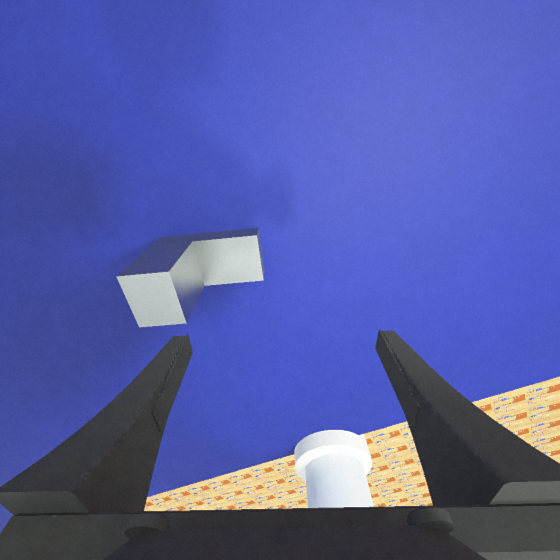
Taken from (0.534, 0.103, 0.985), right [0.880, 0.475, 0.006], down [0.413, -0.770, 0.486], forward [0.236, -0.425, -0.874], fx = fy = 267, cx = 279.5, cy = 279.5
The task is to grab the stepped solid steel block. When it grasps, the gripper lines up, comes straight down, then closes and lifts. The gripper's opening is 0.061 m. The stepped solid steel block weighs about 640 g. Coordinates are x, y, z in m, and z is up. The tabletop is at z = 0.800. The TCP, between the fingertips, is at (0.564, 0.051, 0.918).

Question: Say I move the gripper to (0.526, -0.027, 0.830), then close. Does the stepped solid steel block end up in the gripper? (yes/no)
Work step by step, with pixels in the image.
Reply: Open fingertips: (137, 311) and (223, 308)
Their height above the table: 0.030 m
Way in: clear.
Between the pads: nothing. They close 0.006 m to the side of it.
Answer: no

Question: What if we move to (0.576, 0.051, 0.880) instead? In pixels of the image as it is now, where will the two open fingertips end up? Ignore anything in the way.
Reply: (239, 296) and (371, 293)

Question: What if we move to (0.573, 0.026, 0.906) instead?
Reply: (200, 373) and (347, 369)

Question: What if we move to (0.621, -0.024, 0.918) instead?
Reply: (249, 485) and (372, 482)

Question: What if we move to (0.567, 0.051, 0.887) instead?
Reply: (217, 297) and (359, 293)

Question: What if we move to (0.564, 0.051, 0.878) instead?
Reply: (215, 283) and (348, 279)

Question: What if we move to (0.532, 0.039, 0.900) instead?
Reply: (113, 303) and (274, 299)

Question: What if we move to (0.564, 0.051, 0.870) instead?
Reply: (219, 274) and (344, 271)

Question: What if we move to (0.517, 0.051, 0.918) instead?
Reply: (33, 284) and (245, 279)
